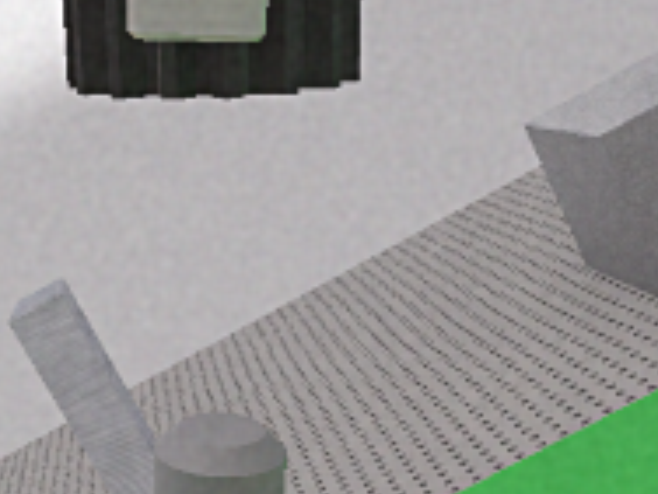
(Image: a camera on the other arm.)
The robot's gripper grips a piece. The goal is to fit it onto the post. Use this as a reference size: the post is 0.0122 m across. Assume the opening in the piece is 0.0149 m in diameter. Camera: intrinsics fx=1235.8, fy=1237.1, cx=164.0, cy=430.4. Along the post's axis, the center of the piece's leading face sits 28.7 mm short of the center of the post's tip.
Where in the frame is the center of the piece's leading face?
(213, 82)
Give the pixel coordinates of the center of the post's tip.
(221, 428)
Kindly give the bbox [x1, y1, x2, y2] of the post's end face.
[176, 412, 266, 446]
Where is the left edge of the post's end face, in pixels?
(176, 427)
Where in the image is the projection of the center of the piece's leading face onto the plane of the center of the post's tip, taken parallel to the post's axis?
(202, 372)
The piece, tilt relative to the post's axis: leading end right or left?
Right
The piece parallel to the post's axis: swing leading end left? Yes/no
Yes
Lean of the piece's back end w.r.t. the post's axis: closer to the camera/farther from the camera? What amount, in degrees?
1° farther
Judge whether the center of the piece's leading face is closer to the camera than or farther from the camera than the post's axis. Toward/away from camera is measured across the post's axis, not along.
Farther
